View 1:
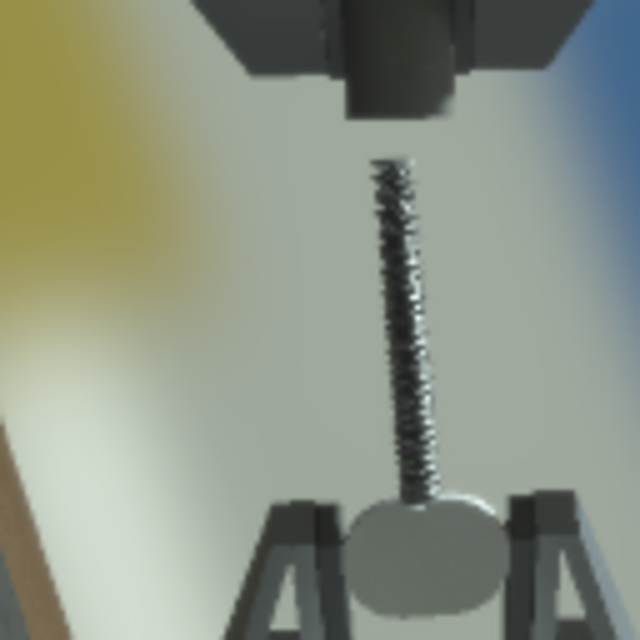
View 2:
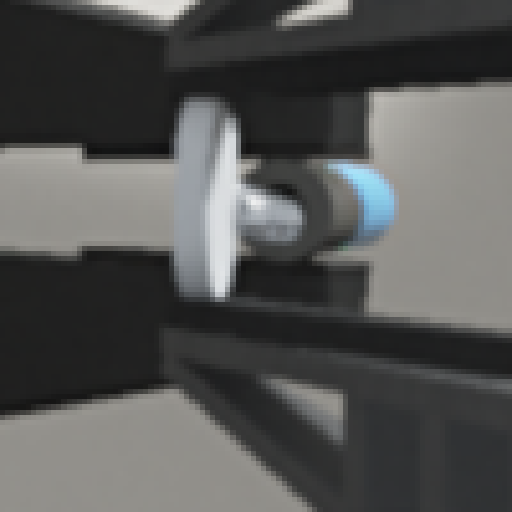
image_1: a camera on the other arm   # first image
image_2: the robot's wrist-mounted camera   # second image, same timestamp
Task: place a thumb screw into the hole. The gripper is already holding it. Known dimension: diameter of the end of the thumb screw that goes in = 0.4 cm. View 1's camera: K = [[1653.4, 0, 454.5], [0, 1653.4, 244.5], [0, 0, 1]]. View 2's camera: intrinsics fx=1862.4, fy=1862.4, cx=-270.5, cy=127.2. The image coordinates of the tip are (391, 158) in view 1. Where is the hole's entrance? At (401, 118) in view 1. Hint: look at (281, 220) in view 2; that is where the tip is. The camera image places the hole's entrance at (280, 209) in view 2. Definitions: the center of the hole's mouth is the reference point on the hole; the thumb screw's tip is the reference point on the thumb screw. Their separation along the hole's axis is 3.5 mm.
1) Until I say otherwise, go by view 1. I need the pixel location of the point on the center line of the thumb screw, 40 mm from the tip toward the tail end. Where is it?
(430, 605)
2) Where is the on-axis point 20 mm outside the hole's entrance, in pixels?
(408, 347)
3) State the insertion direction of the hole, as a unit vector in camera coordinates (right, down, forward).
[-0.03, -0.99, -0.10]
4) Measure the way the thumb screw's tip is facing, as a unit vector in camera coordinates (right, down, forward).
[-0.08, -0.99, -0.11]
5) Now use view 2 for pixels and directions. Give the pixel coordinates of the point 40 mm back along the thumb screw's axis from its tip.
(193, 195)
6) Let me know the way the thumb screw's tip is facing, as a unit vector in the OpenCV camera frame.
[0.42, 0.09, 0.90]
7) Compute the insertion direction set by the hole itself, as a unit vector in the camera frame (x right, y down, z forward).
[0.43, 0.04, 0.90]
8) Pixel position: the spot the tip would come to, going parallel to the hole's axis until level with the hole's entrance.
(287, 220)
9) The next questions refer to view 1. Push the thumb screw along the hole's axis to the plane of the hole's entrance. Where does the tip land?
(390, 118)
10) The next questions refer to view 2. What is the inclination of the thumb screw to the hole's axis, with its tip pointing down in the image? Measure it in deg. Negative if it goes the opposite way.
3
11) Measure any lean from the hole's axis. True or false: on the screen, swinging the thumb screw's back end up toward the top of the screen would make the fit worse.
True
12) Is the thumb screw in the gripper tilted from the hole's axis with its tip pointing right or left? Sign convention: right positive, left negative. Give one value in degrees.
0
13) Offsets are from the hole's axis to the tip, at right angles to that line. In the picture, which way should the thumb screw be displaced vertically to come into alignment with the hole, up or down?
Up
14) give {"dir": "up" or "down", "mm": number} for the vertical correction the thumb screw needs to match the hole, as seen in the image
{"dir": "up", "mm": 1.0}
